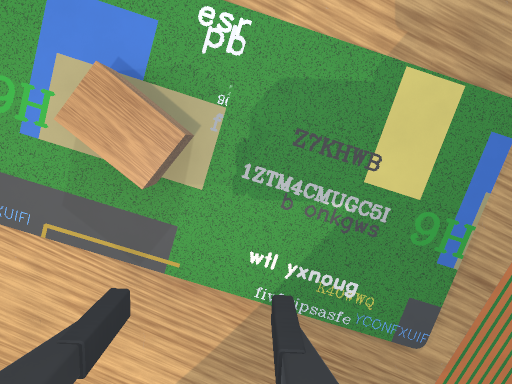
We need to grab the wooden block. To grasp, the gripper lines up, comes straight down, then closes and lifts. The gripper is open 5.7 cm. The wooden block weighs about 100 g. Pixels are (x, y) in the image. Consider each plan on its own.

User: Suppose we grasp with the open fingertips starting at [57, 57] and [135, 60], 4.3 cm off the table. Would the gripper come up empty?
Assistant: Yes.

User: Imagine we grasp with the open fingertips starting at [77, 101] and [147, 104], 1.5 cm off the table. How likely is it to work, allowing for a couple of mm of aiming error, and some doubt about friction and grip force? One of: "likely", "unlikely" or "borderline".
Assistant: unlikely
